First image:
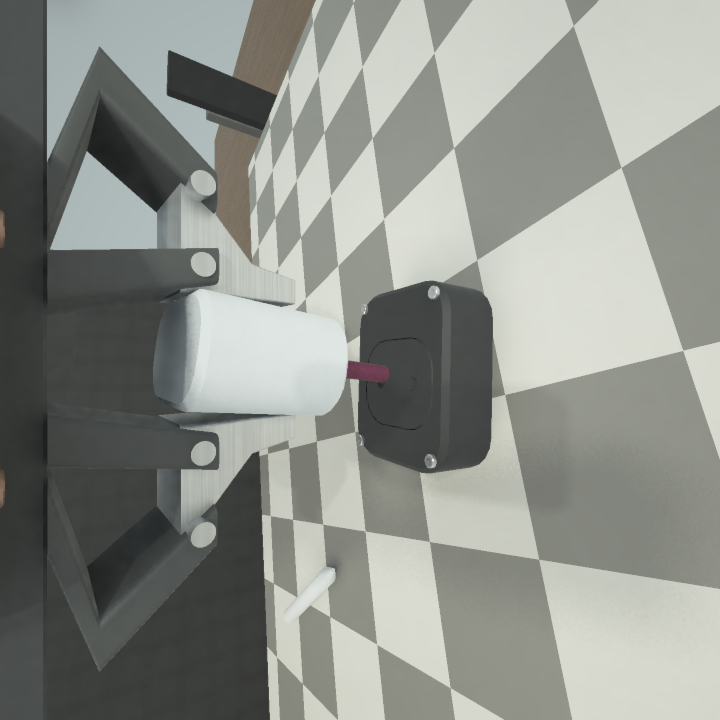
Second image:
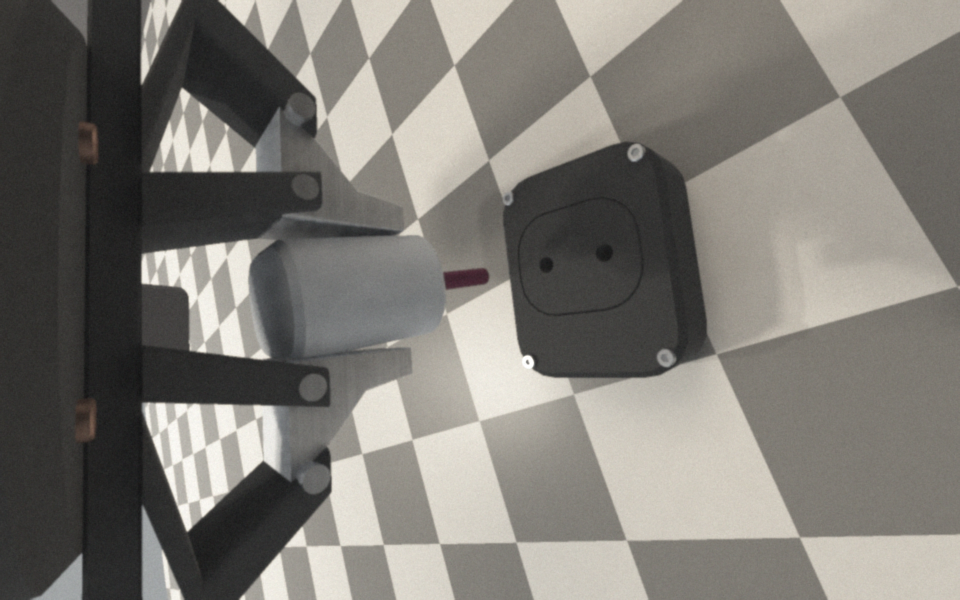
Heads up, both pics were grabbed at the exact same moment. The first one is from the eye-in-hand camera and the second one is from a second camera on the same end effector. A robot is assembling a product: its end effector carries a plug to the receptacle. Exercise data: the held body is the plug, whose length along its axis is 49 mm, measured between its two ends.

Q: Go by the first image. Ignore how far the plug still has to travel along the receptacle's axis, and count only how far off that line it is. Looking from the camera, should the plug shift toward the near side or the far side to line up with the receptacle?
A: Far side

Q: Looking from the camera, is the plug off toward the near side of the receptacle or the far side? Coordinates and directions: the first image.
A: Near side

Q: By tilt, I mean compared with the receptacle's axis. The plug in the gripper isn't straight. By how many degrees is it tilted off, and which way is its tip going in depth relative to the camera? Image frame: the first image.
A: 9°, tip away from the camera

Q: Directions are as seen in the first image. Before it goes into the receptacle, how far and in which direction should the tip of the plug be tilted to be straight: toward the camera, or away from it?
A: 9° toward the camera

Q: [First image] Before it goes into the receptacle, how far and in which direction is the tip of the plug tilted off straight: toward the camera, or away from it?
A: 9° away from the camera

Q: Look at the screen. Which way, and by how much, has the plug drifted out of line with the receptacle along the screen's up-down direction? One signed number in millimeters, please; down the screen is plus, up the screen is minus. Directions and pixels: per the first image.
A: -2.9 mm

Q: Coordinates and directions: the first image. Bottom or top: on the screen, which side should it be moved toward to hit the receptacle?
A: bottom

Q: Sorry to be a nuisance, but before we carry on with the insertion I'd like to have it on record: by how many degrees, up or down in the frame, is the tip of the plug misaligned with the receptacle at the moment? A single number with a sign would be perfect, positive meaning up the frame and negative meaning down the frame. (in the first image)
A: -4°

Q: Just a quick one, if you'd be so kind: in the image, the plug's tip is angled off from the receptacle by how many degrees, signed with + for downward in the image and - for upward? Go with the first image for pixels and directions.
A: +4°

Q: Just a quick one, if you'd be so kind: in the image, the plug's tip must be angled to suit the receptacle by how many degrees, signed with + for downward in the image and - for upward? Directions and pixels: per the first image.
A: -4°
